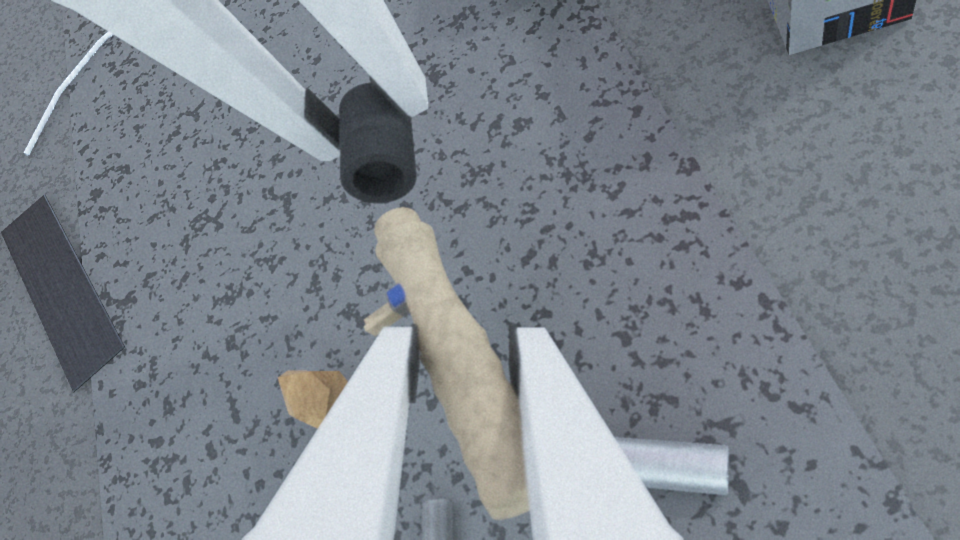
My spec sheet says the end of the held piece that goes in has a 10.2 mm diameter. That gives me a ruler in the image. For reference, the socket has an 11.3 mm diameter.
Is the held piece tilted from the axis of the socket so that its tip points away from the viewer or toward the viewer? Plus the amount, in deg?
1° away
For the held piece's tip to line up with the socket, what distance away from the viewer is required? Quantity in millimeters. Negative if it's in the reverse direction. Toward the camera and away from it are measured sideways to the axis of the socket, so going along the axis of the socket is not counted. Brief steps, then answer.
Tip at [396, 223], socket at [378, 179]
Gap along the axis ≈ 9.5 mm
Pushed straight in, it lands at [393, 191]
Its miss has a component of 12.4 px away from the viewer
Scale that way ≈ 3.07 px/mm
Offset = 12.4 / 3.07 = 4.0 mm
Final answer: -4.0
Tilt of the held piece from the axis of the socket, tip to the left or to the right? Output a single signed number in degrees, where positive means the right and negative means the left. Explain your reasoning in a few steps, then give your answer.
Tip at [396, 223]
50 mm back along its center line: [486, 418]
If it were straight, that would be at [410, 437]
The difference has a component of 77.3 px to the right
At about 5.53 px/mm, that's 77.3 / 5.53 = 14.0 mm
Its tail end leans asin(14.0 / 50) = 16° that way, so its tip points to the left
Final answer: -16
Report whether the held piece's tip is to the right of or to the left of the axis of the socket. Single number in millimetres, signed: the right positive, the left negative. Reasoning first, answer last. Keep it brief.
Tip at [396, 223], socket at [378, 179]
Gap along the axis ≈ 9.5 mm
Pushed straight in, it lands at [393, 191]
Its miss has a component of 14.4 px to the right
Scale that way ≈ 4.53 px/mm
Offset = 14.4 / 4.53 = 3.2 mm
Final answer: 3.2
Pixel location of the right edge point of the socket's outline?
[404, 178]
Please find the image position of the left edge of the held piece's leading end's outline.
[374, 229]
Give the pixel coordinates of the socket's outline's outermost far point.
[379, 196]
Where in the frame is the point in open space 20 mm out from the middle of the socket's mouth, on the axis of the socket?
[382, 251]
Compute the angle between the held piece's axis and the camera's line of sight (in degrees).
51
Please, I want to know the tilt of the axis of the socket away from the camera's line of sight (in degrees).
47
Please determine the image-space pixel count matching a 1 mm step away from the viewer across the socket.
3.1
